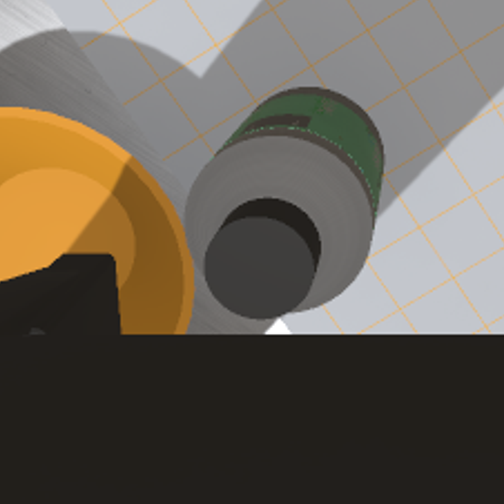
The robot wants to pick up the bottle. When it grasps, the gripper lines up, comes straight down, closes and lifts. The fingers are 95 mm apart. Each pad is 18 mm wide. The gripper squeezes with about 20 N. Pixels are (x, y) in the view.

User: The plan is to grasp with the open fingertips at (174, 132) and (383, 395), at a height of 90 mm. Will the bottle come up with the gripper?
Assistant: Yes.
